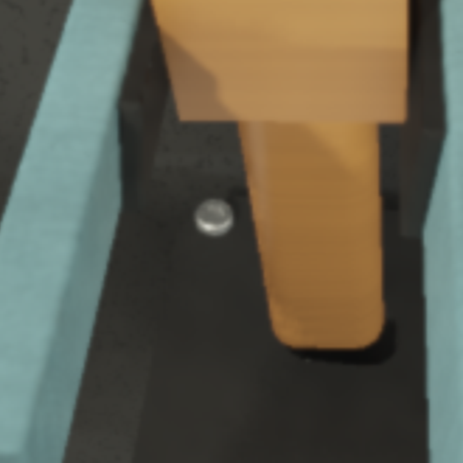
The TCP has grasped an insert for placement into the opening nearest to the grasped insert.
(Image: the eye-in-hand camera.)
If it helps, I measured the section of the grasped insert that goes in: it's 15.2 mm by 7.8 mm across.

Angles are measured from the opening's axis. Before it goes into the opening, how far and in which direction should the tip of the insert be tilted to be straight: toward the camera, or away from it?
7° toward the camera
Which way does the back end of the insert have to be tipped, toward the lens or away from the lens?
Away from the lens
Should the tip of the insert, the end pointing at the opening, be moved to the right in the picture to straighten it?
No
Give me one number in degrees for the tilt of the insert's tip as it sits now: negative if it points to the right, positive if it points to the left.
-7°
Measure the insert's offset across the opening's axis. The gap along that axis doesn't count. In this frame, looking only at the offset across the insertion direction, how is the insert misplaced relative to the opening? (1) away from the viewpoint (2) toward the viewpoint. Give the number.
2
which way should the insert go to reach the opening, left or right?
right
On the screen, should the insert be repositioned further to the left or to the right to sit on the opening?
It should be repositioned further to the right.
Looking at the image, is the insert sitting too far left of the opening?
Yes
